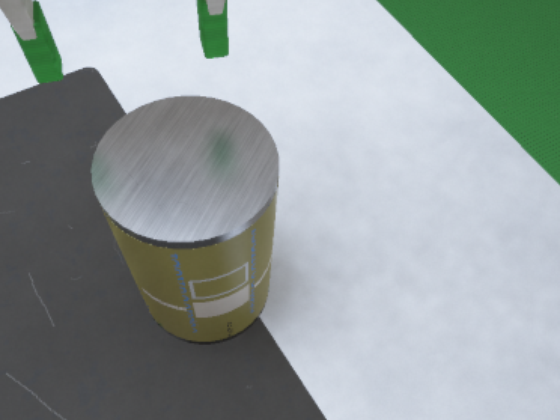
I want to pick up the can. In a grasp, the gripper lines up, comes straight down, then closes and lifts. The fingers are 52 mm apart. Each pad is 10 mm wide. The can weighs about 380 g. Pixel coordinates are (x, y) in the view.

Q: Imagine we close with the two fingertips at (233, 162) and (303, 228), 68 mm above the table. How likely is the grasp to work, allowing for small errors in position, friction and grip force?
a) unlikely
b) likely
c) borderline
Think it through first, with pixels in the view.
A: Way in: a finger hits the can at (213, 97).
Answer: a
